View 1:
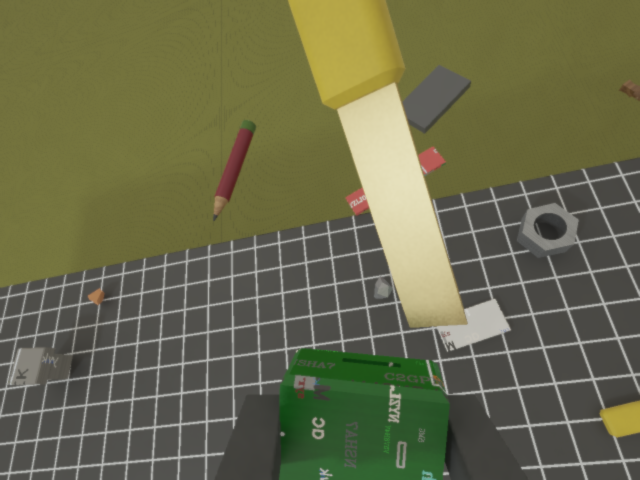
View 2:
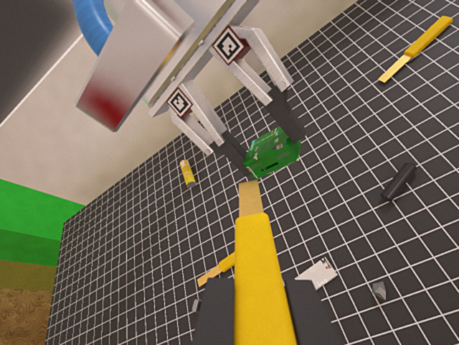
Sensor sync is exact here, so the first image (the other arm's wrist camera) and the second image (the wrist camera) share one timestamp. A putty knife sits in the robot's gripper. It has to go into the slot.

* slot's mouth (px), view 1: (371, 362)
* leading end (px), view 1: (437, 325)
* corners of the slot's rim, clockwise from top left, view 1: (342, 357), (400, 363), (400, 367), (342, 361)
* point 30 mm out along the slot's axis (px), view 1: (377, 246)
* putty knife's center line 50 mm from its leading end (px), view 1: (371, 116)
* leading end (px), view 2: (248, 181)
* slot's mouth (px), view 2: (269, 166)
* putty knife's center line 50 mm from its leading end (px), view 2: (251, 216)
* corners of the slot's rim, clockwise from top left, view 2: (260, 169), (277, 161), (278, 163), (262, 171)
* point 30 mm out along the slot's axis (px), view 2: (262, 192)
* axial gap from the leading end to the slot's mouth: 12.2 mm
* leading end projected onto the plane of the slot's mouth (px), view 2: (251, 172)
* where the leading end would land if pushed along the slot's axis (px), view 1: (433, 373)

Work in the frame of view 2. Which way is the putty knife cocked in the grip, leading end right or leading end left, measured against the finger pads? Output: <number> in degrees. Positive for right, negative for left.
0

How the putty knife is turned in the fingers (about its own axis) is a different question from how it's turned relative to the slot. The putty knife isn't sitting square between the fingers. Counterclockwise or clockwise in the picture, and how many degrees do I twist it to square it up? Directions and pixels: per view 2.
Clockwise, 14°

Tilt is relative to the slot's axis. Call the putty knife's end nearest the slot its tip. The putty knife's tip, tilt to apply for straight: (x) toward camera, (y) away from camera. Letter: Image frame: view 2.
x

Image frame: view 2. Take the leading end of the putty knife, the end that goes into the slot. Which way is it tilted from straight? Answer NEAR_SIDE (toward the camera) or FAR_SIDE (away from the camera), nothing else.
FAR_SIDE

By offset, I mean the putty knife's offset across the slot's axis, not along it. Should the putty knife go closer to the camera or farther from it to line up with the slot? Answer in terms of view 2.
Closer

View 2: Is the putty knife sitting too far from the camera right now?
Yes

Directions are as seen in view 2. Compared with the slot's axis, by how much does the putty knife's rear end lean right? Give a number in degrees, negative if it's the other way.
+10

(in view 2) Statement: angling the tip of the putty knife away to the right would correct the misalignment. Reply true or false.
true

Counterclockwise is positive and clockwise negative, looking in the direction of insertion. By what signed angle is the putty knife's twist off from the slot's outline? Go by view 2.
-23°

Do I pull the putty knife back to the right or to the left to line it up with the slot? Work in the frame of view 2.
right

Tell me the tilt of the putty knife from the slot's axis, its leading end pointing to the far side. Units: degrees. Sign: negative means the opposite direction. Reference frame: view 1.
+6

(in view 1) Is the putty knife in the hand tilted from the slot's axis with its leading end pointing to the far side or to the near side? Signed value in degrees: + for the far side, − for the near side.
+6
